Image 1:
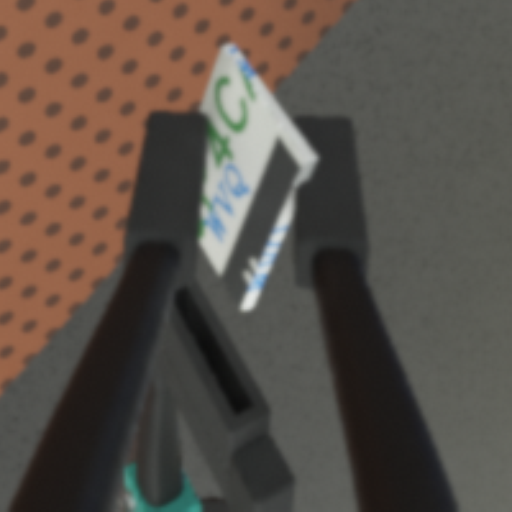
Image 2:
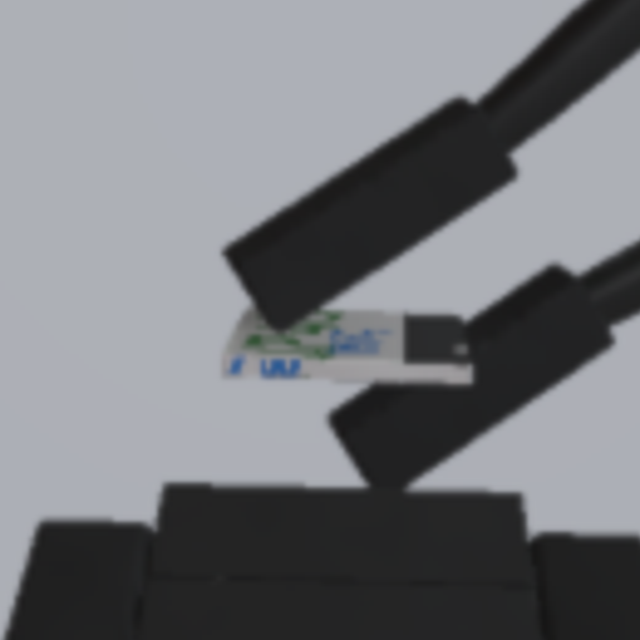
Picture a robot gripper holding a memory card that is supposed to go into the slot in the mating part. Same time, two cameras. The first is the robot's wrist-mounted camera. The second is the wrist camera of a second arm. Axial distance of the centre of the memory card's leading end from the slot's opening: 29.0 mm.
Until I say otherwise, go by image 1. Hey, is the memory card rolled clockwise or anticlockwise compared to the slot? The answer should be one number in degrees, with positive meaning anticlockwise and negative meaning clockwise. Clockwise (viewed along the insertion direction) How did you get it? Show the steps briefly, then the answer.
Across its leading end, its midline runs from (176, 191) to (245, 310)
Matched to the slot, that would run from (176, 191) to (245, 310)
So it's rolled about 0°
=> 0

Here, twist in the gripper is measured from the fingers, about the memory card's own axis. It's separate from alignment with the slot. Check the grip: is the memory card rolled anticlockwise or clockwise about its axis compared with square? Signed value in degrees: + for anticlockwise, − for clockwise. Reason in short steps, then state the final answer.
Across its leading end, its midline runs from (176, 191) to (245, 310)
Square in the fingers, that would run from (213, 191) to (204, 311)
So it's rolled about 32° anticlockwise
=> 32

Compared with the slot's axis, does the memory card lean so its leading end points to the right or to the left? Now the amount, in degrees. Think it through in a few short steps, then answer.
Leading end at (209, 247)
30 mm back along its center line: (263, 108)
If it were straight, that would be at (209, 120)
The difference has a component of 54.9 px to the right
At about 6.98 px/mm, that's 54.9 / 6.98 = 7.9 mm
Its rear end leans asin(7.9 / 30) = 15° that way, so its leading end points to the left
=> 15° left

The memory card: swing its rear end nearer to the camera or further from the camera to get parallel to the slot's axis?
nearer
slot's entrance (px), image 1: (209, 347)
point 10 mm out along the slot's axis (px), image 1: (209, 315)
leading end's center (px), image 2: (345, 370)
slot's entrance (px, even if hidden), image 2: (341, 529)
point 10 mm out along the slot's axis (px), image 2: (343, 469)
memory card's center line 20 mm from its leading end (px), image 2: (350, 336)
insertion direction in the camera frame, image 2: [-0.02, 0.29, -0.96]
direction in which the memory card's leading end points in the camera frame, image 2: [-0.03, 0.01, -1.00]
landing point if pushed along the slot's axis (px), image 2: (341, 529)
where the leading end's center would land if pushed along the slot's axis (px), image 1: (209, 347)

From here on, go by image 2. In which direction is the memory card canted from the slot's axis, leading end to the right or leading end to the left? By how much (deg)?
1° left
